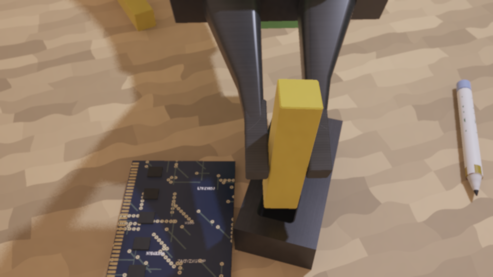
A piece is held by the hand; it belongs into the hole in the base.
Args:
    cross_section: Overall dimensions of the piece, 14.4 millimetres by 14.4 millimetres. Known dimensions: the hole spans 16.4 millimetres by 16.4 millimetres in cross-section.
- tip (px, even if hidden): (279, 194)
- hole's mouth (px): (279, 203)
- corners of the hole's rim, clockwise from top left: (266, 185), (300, 193), (292, 223), (257, 214)
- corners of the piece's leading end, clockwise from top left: (263, 181), (293, 182), (296, 208), (264, 207)
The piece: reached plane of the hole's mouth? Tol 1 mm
no
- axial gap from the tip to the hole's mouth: 9.8 mm
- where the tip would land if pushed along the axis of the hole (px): (278, 206)
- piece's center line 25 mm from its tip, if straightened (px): (282, 160)
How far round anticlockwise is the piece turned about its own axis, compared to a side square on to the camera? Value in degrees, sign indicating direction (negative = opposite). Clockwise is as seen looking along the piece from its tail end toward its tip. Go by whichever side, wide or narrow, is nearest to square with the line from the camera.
13
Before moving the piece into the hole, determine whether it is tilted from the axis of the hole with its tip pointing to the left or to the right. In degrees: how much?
left, 4 degrees
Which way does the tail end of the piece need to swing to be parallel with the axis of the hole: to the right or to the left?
left
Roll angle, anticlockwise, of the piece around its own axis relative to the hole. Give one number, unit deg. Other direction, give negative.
17
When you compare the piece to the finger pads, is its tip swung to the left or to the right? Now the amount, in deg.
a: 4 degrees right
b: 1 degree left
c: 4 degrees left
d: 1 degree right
c
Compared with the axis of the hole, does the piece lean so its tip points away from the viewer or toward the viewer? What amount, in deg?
toward, 1 degree
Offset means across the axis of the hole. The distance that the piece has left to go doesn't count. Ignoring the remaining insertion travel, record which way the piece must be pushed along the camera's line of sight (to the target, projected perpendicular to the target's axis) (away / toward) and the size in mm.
Away, 1.6 mm
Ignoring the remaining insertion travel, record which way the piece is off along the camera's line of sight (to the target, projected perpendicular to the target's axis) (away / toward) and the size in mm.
Toward, 1.6 mm
